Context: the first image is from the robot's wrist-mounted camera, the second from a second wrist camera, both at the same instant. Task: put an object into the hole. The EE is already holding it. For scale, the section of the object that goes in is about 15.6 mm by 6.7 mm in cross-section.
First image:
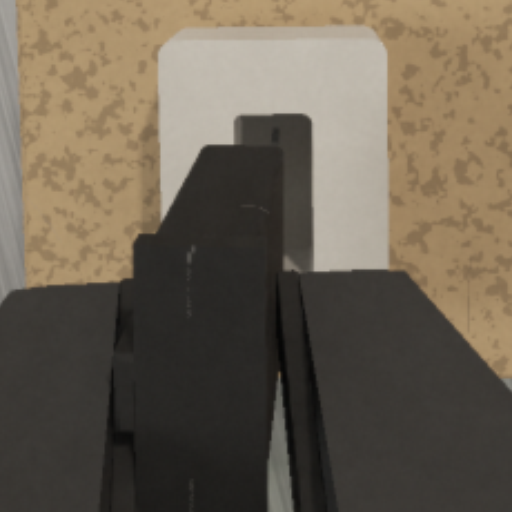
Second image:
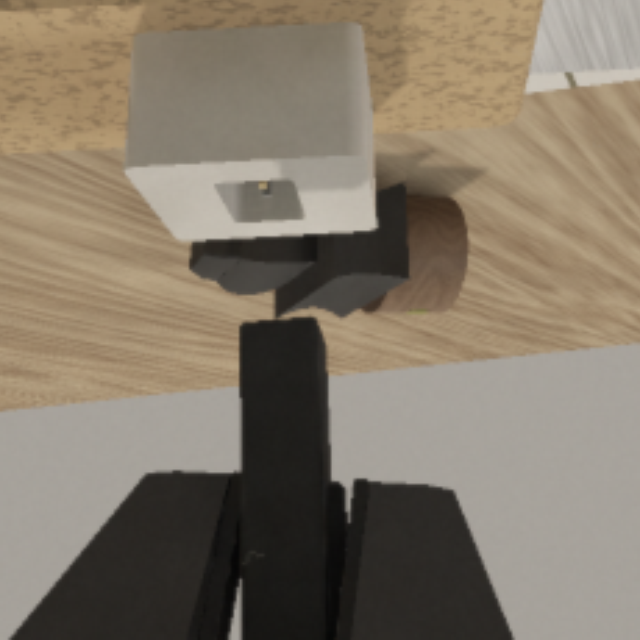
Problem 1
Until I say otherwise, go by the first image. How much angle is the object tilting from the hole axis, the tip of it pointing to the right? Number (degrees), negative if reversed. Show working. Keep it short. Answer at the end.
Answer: Tip at [242, 239]
20 mm back along its center line: [215, 341]
If it were straight, that would be at [223, 337]
The difference has a component of 7.6 px to the left
At about 16.21 px/mm, that's 7.6 / 16.21 = 0.5 mm
Its back end leans asin(0.5 / 20) = 1° that way, so its tip points to the right
Answer: +1
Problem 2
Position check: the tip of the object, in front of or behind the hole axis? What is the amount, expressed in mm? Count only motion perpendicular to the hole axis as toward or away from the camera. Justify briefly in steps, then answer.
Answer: The first image: tip at [242, 239], hole at [273, 200]
The second image: tip at [285, 333], hole at [262, 202]
Let g be the gap along the axis, d the offset away from the first image's camera, and s the offset to the right in the first image
s ≈ -2.2 mm
In the first image it looks 3.3 mm out along the axis: 0.26 g + 0.96 d + 0.04 s = 3.3
In the second image it looks 11.4 mm out along the axis: 0.97 g - 0.23 d - 0.01 s = 11.4
Solving: g = 11.8 mm, d = 0.3 mm
Answer: behind, 0.3 mm
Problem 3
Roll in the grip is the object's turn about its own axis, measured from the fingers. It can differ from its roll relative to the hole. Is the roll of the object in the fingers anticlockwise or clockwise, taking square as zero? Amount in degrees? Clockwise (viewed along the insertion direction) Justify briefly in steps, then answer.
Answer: Across its tip, its midline runs from [201, 238] to [283, 239]
Square in the fingers, that would run from [201, 239] to [283, 238]
So it's rolled about 2° clockwise
Answer: clockwise, 2°
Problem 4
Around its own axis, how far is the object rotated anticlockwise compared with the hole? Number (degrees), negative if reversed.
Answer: -1
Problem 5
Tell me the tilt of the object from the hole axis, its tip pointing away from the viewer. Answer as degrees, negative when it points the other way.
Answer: -1
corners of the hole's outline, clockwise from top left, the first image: [233, 114], [312, 113], [314, 286], [236, 285]
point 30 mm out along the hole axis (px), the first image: [260, 326]
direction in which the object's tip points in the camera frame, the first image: [0.08, -0.10, 0.99]
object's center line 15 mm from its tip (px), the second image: [289, 522]
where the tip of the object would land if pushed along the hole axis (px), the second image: [285, 201]
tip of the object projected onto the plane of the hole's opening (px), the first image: [250, 200]
